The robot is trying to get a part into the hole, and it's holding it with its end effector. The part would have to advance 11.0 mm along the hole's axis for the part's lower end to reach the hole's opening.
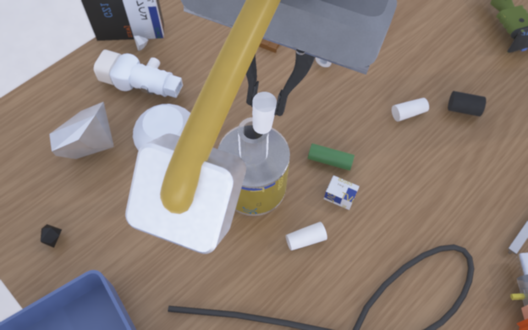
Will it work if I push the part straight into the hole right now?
No. Swing the part's tail end 2 degrees left and 3 degrees away from the camera, pivoting on its tip. Move the part 6.4 mm left and 3.1 mm away from the camera. Then guide it straight in.
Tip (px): (262, 125)
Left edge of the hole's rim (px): (242, 130)
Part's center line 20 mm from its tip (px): (263, 110)
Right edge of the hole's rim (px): (264, 130)
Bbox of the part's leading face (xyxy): [252, 117, 271, 133]
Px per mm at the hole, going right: 1.4
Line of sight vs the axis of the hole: 32 degrees
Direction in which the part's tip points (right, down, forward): [-0.05, 0.43, 0.90]
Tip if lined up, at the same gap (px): (253, 121)
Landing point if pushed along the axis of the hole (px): (262, 133)
